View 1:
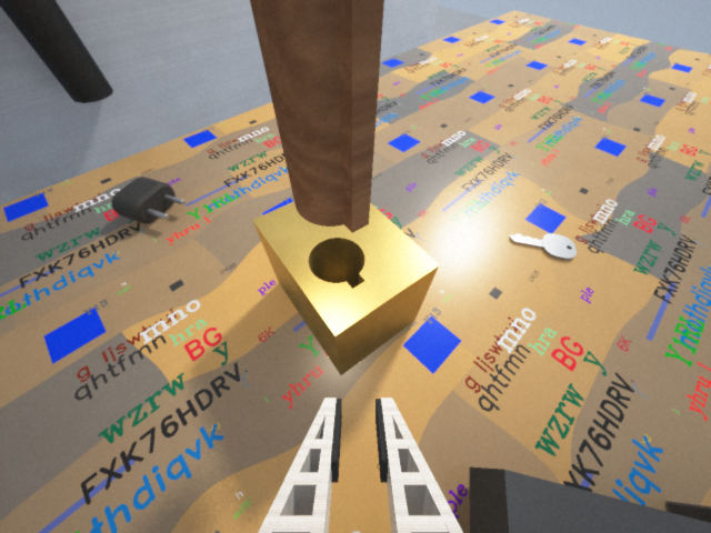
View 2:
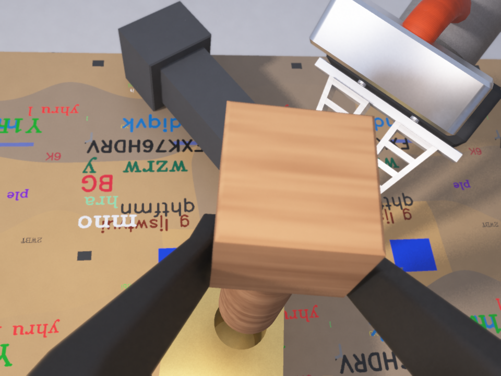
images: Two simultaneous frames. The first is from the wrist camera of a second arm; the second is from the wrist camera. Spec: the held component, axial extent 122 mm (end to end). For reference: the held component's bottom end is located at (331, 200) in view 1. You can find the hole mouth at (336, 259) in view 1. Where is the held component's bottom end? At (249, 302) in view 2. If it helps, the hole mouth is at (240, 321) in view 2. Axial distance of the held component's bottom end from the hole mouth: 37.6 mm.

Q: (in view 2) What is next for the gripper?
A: It's lined up and straight, so slide it straight in.
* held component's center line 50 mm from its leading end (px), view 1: (318, 31)
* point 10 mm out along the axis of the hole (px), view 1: (335, 246)
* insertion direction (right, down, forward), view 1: [-0.01, 0.58, 0.82]
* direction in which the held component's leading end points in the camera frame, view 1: [-0.01, 0.58, 0.81]
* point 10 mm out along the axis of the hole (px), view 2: (242, 317)
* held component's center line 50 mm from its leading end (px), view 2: (263, 267)
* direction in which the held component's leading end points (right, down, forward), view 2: [-0.11, 0.46, 0.88]
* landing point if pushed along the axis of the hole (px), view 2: (241, 321)
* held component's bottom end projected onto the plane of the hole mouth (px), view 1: (336, 259)
